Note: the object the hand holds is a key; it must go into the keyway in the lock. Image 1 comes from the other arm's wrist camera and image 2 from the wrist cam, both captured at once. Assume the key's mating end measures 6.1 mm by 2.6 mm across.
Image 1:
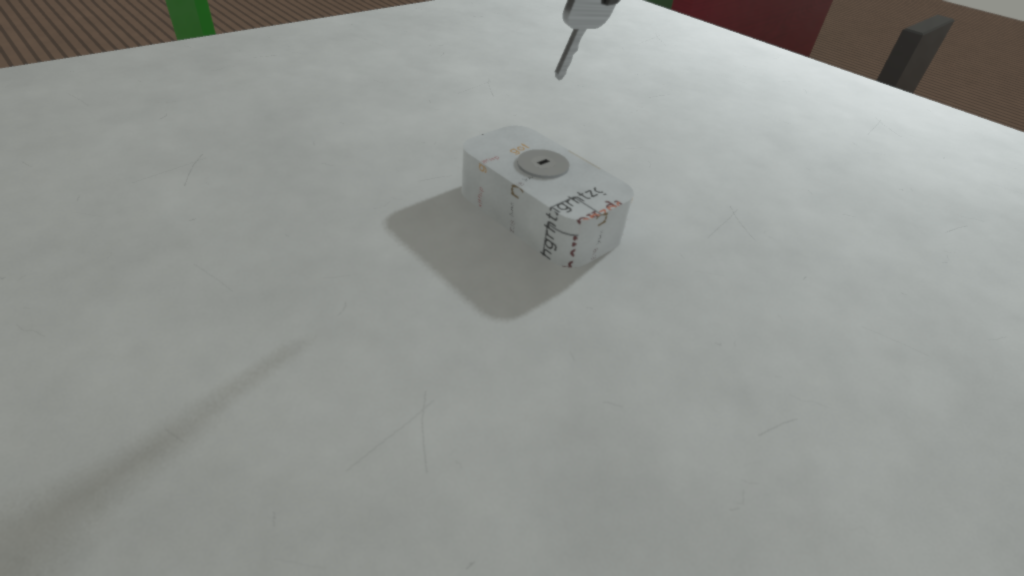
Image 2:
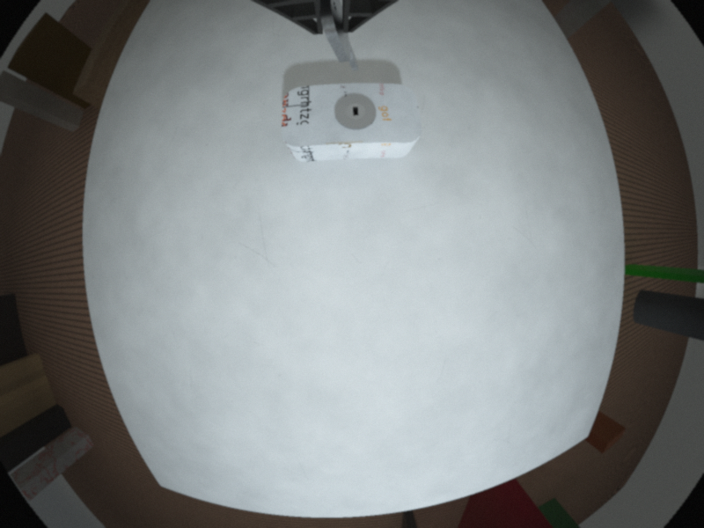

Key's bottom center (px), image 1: (558, 78)
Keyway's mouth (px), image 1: (543, 162)
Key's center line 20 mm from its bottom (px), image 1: (577, 36)
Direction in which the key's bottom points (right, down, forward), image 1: [-0.35, 0.65, 0.68]
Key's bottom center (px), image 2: (355, 69)
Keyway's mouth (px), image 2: (355, 111)
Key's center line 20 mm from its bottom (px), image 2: (346, 47)
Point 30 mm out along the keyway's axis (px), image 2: (358, 83)
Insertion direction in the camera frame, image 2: [-0.05, -0.04, 1.00]
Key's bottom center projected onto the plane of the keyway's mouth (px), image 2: (352, 111)
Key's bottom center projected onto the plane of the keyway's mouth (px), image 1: (546, 163)
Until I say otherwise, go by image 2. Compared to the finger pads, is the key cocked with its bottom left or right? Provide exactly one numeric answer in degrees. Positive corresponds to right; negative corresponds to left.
+13.7
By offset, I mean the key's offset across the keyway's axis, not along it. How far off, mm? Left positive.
1.8 mm
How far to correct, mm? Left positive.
-1.8 mm
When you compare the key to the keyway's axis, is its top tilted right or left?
Left
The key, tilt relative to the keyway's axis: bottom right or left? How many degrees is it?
12.4 degrees right
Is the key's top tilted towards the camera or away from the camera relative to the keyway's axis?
Towards
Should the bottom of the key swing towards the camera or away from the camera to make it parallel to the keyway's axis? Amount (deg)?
10.7 degrees towards
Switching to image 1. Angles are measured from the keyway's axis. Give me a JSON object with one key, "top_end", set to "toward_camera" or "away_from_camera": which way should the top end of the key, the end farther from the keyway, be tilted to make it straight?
{"top_end": "away_from_camera"}
